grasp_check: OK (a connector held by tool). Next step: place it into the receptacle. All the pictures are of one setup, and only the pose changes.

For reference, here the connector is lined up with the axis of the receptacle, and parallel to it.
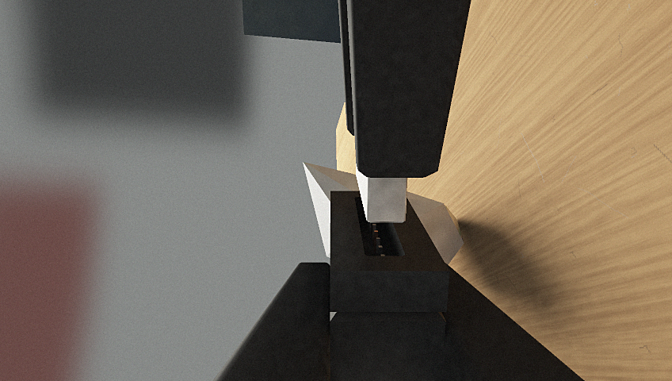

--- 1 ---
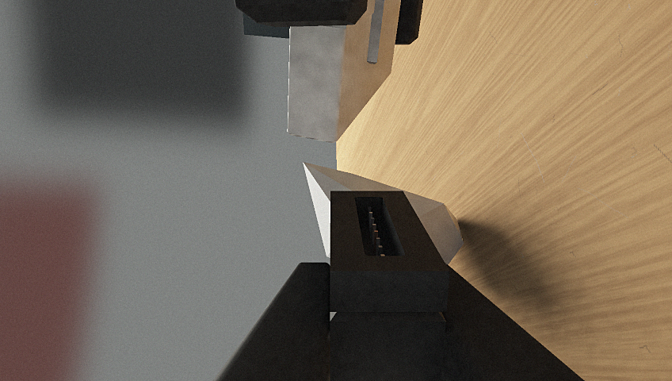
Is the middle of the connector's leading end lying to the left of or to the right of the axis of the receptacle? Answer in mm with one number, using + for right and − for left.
-5.2
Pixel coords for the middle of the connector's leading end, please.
(349, 98)
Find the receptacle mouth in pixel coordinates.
(375, 220)
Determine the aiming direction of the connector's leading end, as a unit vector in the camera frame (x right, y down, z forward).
[-0.07, 0.86, 0.50]
